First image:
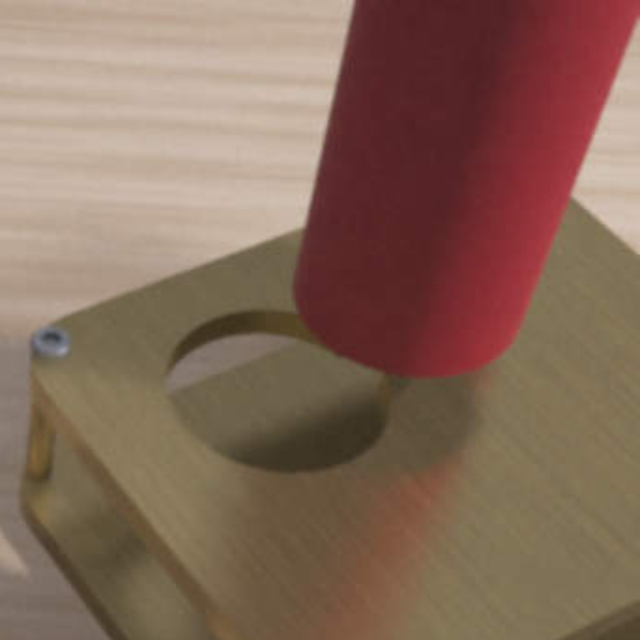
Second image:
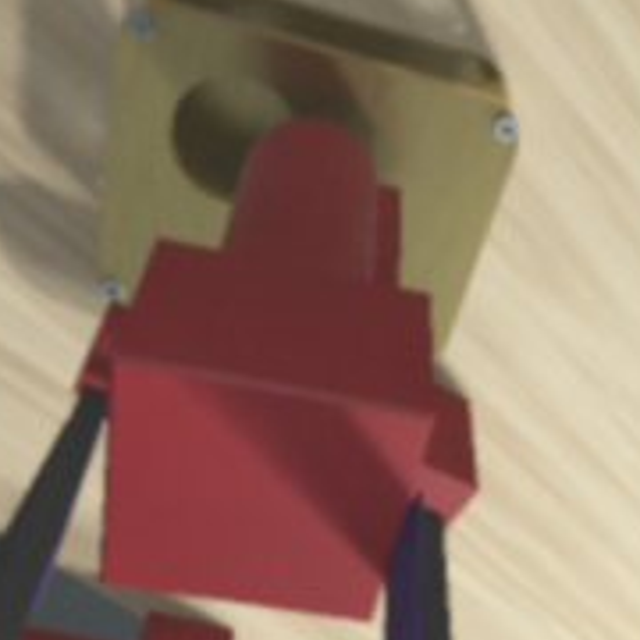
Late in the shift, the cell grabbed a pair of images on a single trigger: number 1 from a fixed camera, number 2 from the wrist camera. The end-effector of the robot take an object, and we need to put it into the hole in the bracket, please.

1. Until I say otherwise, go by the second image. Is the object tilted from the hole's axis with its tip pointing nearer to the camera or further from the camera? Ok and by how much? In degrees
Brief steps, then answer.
If it were straight, the object would be seen about 26° from end-on
It's seen about 24° from end-on
Its back end leans 26 - 24 = 2° nearer to the camera, so its tip points further from the camera
=> 2° further

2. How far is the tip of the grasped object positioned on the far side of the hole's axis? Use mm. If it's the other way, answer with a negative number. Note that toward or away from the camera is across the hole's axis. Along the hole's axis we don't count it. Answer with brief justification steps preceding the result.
The second image: tip at (311, 184), hole at (236, 143)
The first image: tip at (406, 297), hole at (278, 388)
Let g be the gap along the axis, d the offset away from the second image's camera, and s the offset to the right in the second image
s ≈ 21.7 mm
In the second image it looks 3.6 mm out along the axis: 0.41 g + 0.91 d - 0.08 s = 3.6
In the first image it looks 18.2 mm out along the axis: 0.72 g - 0.48 d + 0.49 s = 18.2
Solving: g = 11.1 mm, d = 0.9 mm
=> +0.9

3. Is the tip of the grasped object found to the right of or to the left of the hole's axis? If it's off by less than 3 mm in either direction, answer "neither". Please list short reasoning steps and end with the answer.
Tip at (311, 184), hole at (236, 143)
Gap along the axis ≈ 11.0 mm
Pushed straight in, it lands at (313, 167)
Its miss has a component of 80.7 px to the right
Scale that way ≈ 3.73 px/mm
Offset = 80.7 / 3.73 = 21.6 mm
=> Right

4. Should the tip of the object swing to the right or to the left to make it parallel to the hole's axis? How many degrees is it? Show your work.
Tip at (311, 184)
50 mm back along its center line: (295, 274)
If it were straight, that would be at (297, 279)
The difference has a component of 3.5 px to the left
At about 4.38 px/mm, that's 3.5 / 4.38 = 0.8 mm
Its back end leans asin(0.8 / 50) = 1° that way, so its tip points to the right
=> 1° left

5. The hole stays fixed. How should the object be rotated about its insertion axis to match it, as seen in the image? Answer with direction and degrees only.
clockwise 3 degrees

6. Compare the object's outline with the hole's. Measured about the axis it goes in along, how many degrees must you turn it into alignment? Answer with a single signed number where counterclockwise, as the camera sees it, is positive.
-3 degrees
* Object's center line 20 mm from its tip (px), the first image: (437, 193)
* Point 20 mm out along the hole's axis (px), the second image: (227, 175)
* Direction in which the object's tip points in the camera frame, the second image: [-0.02, -0.64, 0.77]
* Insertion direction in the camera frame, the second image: [-0.03, -0.66, 0.75]
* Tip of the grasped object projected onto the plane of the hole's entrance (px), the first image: (389, 348)

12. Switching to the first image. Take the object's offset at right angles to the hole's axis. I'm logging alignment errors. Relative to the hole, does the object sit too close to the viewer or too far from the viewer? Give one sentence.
It sits too far from the viewer.

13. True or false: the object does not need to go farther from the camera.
True
